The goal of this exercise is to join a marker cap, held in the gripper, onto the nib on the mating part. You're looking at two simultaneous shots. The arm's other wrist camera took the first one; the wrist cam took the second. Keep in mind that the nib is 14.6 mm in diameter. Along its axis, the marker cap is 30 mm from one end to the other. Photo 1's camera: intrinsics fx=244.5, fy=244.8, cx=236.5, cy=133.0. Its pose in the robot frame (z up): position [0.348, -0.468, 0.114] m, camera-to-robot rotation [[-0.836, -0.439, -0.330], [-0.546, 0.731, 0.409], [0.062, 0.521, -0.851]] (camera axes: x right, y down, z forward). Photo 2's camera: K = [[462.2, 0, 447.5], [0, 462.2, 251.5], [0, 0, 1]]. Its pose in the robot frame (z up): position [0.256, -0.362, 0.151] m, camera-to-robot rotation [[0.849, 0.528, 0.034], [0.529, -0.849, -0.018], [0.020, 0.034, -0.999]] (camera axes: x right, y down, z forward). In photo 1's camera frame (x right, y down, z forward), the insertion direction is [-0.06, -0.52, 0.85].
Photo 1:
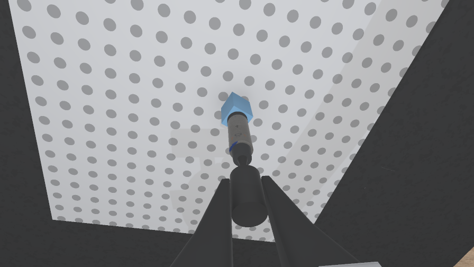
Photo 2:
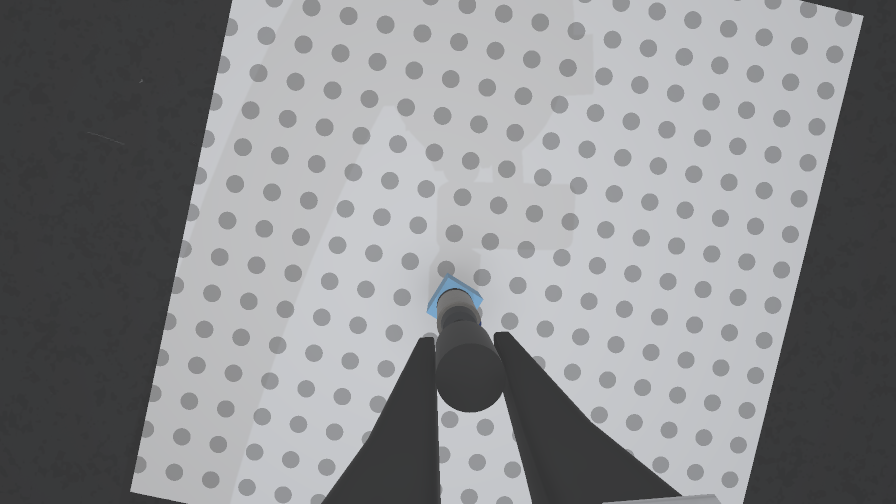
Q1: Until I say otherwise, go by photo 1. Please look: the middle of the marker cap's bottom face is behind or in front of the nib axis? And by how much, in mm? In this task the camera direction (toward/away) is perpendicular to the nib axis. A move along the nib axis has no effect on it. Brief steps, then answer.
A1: Photo 1: leading end at (244, 176), nib at (243, 165)
Photo 2: leading end at (463, 348), nib at (461, 332)
Let g be the gap along the axis, d the offset away from photo 1's camera, and s the offset to the right in photo 1
s ≈ 0.1 mm
In photo 1 it looks 6.9 mm out along the axis: 0.63 g + 0.77 d = 6.9
In photo 2 it looks 5.2 mm out along the axis: 0.21 g - 0.97 d - 0.09 s = 5.2
Solving: g = 13.9 mm, d = -2.4 mm
=> in front, 2.4 mm

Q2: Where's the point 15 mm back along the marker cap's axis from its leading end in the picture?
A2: (247, 194)

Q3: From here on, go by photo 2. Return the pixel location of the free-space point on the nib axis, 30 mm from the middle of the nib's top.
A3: (466, 353)

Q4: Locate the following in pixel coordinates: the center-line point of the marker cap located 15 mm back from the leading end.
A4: (466, 361)

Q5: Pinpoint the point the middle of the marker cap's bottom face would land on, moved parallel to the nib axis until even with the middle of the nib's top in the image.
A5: (461, 339)

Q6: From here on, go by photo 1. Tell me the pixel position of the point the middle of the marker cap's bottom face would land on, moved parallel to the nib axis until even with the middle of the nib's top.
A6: (243, 162)

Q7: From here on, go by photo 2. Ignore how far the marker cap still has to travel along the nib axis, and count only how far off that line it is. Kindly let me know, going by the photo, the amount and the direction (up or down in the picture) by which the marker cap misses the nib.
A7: Down, 2.3 mm

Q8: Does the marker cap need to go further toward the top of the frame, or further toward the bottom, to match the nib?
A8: Further toward the top
